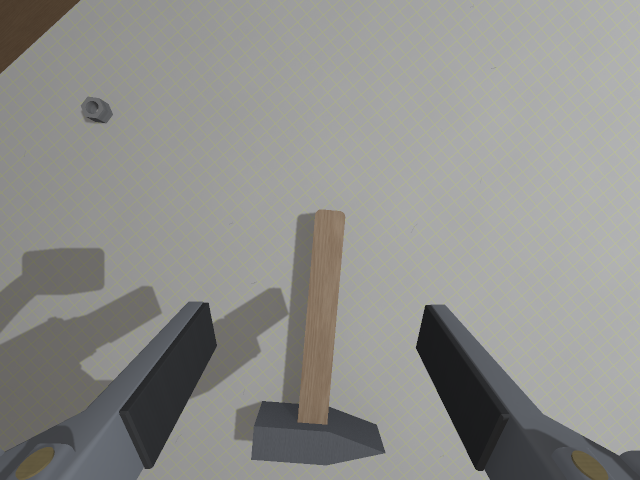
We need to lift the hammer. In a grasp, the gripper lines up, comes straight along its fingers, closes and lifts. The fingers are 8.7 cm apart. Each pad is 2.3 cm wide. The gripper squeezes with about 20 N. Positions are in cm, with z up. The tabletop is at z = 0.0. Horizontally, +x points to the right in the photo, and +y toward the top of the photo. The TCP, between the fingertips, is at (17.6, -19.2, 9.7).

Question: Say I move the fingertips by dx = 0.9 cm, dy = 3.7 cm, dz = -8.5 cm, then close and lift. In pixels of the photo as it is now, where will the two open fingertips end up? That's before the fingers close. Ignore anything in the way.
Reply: (273, 236) and (382, 237)

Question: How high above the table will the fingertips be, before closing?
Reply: 1.2 cm

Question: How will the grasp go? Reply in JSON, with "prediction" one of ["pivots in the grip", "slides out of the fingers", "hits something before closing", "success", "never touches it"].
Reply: {"prediction": "pivots in the grip"}

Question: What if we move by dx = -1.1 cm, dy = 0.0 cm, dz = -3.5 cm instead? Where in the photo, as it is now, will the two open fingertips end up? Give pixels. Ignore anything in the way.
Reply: (222, 300) and (373, 302)

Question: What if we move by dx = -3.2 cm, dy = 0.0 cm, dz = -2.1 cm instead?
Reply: (169, 308) and (339, 310)

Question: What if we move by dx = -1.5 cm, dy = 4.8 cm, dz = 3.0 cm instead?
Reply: (108, 197) and (417, 202)
